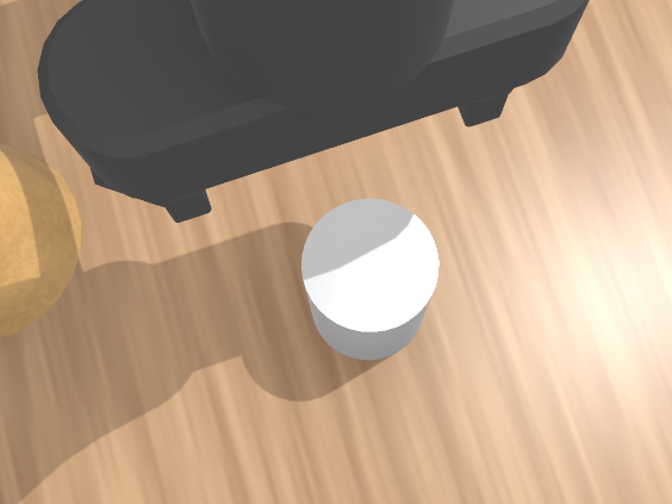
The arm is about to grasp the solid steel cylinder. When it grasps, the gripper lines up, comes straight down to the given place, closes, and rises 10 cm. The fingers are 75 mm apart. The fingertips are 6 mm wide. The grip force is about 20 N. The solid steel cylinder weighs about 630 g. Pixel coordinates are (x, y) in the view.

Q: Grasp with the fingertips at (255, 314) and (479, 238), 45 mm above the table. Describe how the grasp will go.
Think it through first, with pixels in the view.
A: Way in: clear.
The fingers overlap it by 16 mm from their tips.
Width at the pads: 40 mm
Once gripped, the pads press on it head-on.
Weight: about 630 g
Center of mass: (368, 285), 0 mm horizontally from the middle of where it's gripped
The pads can hold that.
Answer: It's held firmly, and lifts cleanly.
